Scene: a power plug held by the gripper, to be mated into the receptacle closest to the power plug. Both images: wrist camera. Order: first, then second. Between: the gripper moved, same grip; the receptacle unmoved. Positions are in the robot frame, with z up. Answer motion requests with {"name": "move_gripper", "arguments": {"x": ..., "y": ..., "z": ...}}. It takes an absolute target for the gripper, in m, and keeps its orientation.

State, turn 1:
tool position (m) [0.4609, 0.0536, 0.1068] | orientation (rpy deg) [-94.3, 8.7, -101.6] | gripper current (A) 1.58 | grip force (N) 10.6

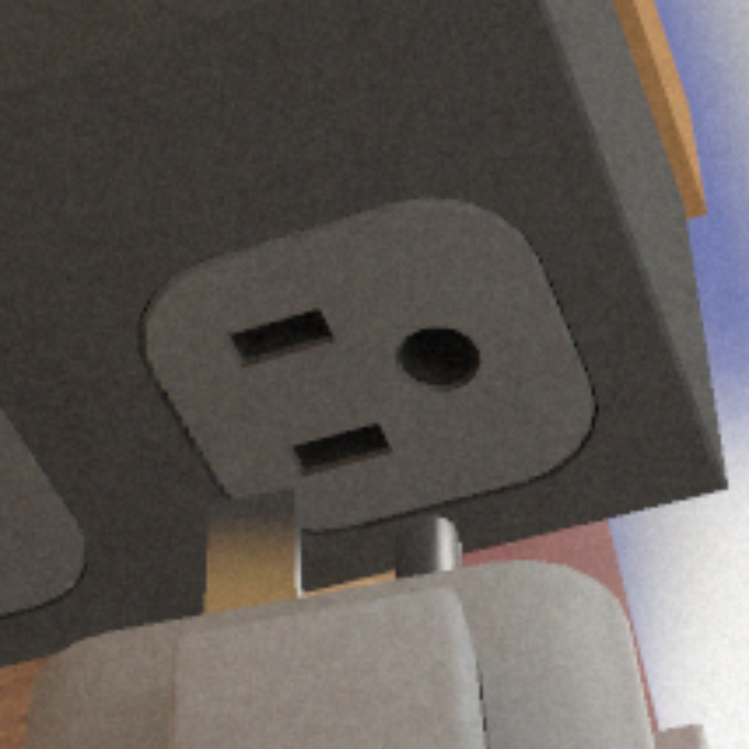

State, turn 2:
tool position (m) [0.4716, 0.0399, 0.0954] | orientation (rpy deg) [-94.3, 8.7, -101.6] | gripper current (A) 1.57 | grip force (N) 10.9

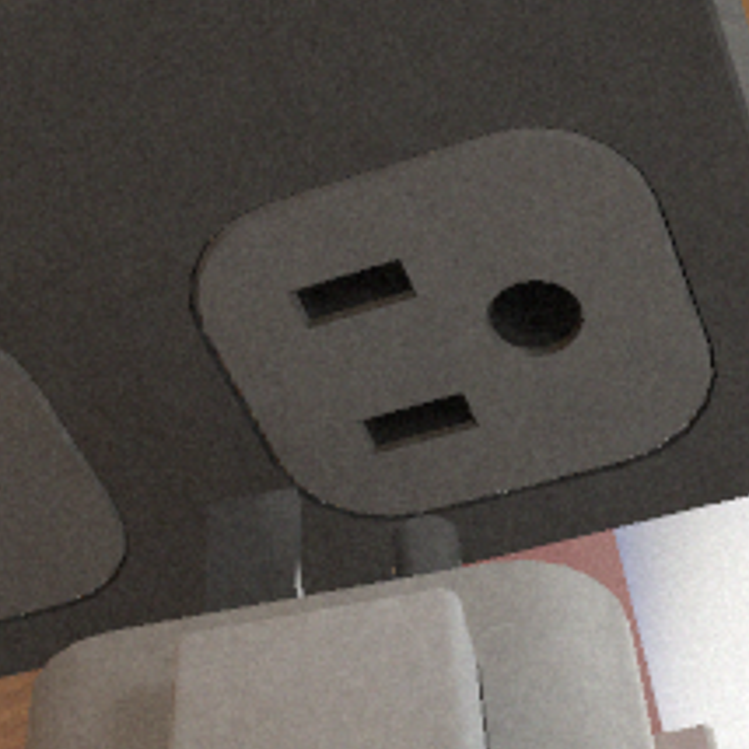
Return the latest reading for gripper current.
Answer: 1.57 A
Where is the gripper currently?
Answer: [0.4716, 0.0399, 0.0954]
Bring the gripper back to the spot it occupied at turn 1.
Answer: {"name": "move_gripper", "arguments": {"x": 0.4609, "y": 0.0536, "z": 0.1068}}
